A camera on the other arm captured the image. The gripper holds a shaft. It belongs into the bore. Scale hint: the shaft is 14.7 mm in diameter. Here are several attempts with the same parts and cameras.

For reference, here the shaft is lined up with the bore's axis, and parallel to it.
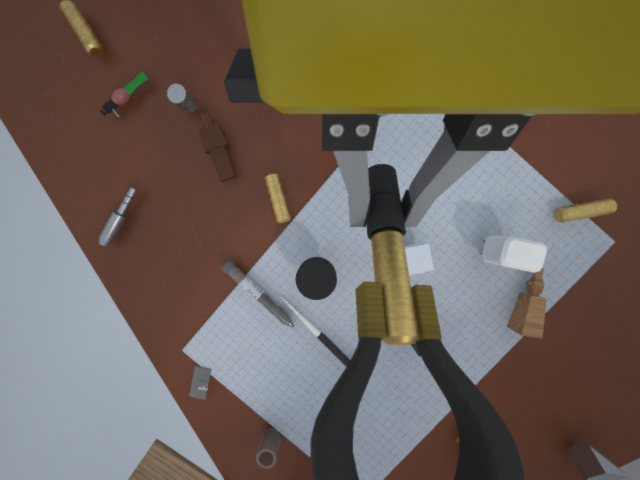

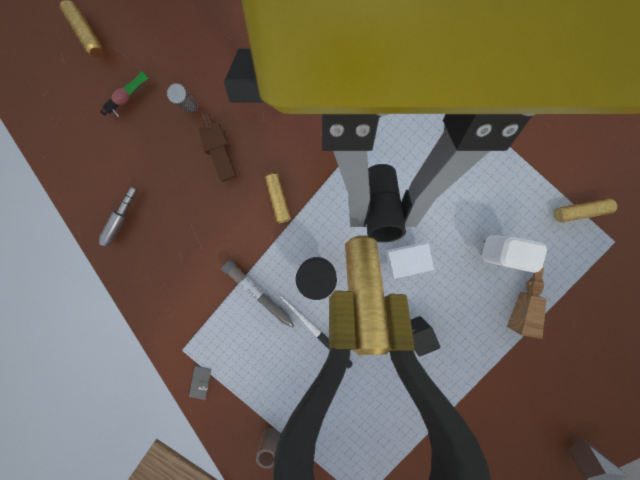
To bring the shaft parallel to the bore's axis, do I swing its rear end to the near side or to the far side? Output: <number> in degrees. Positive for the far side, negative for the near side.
-2
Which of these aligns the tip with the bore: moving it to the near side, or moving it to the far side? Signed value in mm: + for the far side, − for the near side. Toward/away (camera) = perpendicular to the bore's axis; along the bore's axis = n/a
4.8
